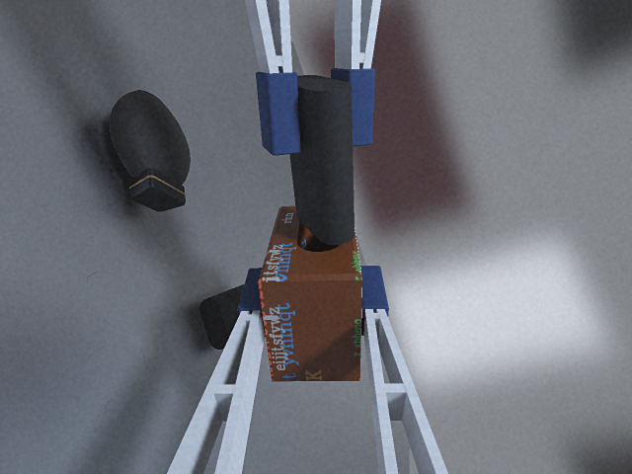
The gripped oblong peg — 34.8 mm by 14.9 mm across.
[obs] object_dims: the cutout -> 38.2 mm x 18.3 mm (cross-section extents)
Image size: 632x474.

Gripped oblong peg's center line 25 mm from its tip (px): [320, 168]
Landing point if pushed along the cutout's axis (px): [324, 231]
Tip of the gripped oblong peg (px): [324, 224]
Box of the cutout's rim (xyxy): [296, 211, 341, 251]
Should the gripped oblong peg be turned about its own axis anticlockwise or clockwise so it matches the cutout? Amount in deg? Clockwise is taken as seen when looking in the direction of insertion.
28° clockwise
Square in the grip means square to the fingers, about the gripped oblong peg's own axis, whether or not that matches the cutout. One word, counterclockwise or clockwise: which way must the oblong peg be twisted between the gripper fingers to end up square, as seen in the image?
clockwise
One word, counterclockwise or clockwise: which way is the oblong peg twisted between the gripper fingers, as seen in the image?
counterclockwise
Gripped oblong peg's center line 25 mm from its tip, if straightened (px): [322, 166]
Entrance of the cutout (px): [319, 229]
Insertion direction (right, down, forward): [0.04, 0.88, 0.47]
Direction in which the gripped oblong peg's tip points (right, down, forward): [0.07, 0.84, 0.54]
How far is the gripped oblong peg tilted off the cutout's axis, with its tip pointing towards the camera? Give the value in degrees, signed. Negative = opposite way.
-4
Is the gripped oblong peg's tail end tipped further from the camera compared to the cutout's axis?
No
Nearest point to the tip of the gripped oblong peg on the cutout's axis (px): [319, 223]
